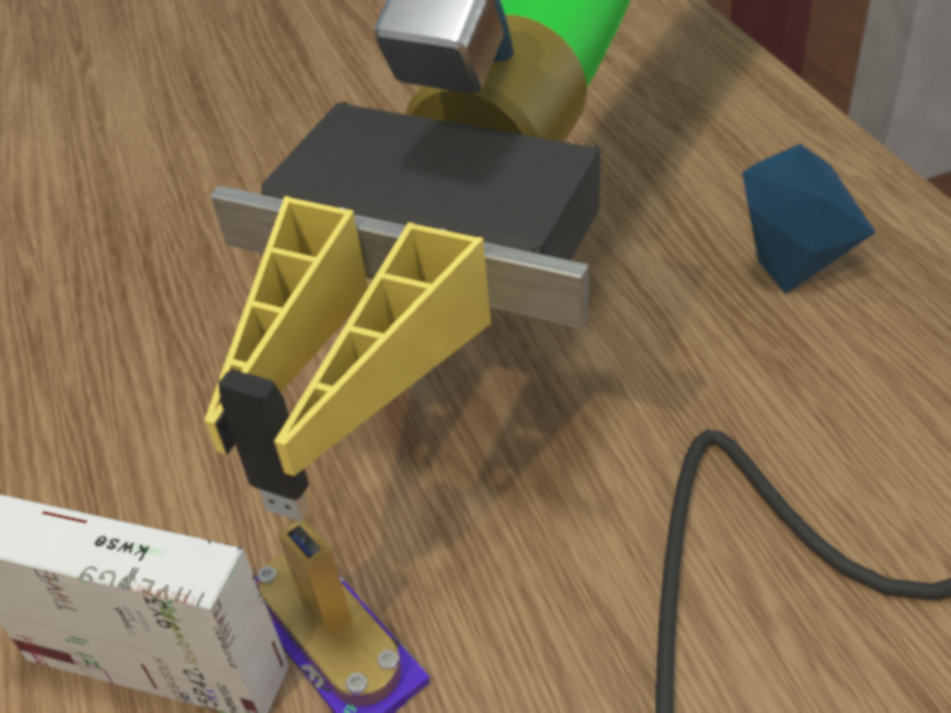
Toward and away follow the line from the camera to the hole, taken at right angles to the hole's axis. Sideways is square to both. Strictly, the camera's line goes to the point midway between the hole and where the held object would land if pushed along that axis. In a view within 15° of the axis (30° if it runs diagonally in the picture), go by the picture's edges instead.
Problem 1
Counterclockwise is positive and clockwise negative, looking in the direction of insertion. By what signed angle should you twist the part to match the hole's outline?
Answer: -27°
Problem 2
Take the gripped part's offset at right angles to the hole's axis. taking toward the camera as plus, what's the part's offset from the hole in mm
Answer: -1 mm
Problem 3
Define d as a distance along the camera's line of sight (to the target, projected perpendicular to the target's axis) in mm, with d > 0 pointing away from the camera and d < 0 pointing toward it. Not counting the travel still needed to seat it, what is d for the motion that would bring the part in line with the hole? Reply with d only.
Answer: -1
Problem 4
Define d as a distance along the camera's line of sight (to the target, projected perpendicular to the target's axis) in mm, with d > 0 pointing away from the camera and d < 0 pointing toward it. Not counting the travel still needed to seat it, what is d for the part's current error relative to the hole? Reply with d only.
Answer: 1
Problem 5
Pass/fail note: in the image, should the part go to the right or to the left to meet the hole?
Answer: To the right
